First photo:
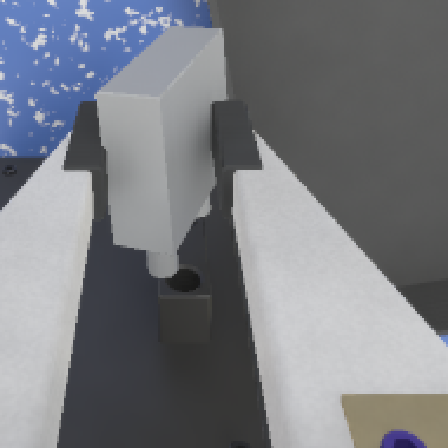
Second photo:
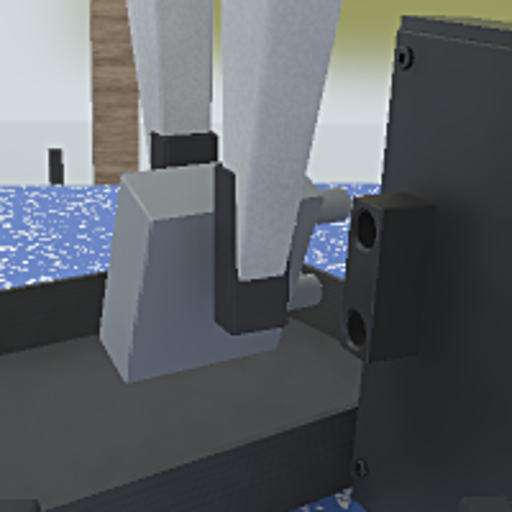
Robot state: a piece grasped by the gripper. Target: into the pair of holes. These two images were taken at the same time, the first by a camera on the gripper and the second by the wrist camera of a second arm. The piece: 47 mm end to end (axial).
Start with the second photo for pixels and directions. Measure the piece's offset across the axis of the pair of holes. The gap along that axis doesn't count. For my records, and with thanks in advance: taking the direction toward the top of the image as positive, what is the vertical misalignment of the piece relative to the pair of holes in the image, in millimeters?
+7.7 mm
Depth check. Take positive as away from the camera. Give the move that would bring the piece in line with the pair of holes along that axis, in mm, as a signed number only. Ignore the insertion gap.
+3.6
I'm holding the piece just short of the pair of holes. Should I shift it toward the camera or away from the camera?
I should shift it away from the camera.
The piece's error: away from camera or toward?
Toward the camera.
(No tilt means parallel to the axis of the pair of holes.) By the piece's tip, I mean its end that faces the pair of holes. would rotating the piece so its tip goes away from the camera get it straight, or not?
no
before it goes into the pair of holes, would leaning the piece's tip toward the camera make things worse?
no
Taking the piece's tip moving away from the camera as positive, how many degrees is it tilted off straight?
3°
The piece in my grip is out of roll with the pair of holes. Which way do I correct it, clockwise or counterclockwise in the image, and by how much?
Counterclockwise, by 22°.
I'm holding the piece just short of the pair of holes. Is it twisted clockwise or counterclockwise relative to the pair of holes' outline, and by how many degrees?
Clockwise, 22 degrees.
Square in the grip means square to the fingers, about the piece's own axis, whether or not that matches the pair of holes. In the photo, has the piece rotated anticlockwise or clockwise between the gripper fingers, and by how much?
It has rotated 22° clockwise between the fingers.
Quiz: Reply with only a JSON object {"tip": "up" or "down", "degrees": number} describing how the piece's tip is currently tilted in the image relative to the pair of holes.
{"tip": "up", "degrees": 4}
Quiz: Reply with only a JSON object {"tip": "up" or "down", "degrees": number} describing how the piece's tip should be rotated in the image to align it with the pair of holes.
{"tip": "down", "degrees": 4}
